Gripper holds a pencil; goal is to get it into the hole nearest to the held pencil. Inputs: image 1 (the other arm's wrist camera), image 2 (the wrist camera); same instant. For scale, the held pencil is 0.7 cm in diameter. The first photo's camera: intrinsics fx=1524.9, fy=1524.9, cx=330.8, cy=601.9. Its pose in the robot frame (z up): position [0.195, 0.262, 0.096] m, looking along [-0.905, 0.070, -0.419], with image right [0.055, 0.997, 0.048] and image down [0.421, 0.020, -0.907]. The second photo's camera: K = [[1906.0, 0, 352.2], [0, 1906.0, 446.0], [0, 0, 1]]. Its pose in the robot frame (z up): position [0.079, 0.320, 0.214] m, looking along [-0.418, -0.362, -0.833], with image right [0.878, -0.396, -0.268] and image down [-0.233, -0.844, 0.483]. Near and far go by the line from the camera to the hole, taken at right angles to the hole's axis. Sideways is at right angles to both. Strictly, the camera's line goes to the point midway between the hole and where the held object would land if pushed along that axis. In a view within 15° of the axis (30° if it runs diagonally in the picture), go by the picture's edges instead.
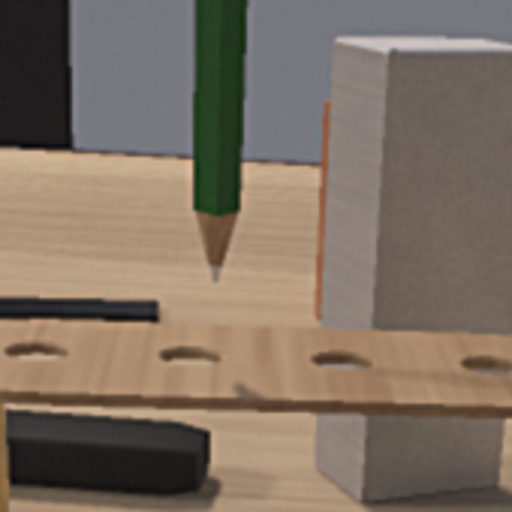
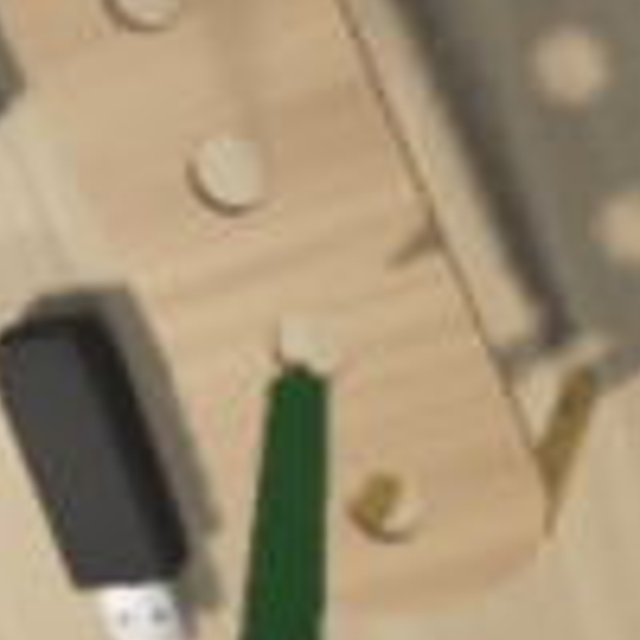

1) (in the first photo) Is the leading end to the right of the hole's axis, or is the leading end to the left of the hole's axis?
right

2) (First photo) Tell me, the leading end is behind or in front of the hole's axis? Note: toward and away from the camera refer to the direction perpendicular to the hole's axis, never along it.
in front

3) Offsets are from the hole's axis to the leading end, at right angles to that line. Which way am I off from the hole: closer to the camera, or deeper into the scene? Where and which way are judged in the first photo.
Closer to the camera.

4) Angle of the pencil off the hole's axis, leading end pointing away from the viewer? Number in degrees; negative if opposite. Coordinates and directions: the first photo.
17.2

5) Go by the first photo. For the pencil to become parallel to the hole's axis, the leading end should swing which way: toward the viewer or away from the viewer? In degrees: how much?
toward, 17.2°

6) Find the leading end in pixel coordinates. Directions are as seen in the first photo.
(215, 281)

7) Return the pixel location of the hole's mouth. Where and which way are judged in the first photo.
(191, 355)

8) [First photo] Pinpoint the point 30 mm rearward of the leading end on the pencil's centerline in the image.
(219, 57)

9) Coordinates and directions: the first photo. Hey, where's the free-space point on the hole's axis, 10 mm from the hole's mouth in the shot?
(192, 282)

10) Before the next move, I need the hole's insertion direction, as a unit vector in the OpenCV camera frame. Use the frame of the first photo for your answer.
[-0.05, 0.91, 0.42]

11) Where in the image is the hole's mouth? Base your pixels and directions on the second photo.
(309, 347)

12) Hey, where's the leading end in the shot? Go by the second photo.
(300, 359)

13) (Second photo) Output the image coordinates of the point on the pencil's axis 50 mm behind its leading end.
(284, 582)

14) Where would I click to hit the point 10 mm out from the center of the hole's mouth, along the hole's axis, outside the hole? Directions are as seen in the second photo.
(281, 390)

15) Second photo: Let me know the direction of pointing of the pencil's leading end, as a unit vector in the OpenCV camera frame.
[0.00, -0.39, 0.92]

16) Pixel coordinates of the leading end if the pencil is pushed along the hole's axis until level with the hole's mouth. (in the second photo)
(331, 312)

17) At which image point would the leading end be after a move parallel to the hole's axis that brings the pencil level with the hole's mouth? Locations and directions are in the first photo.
(213, 364)
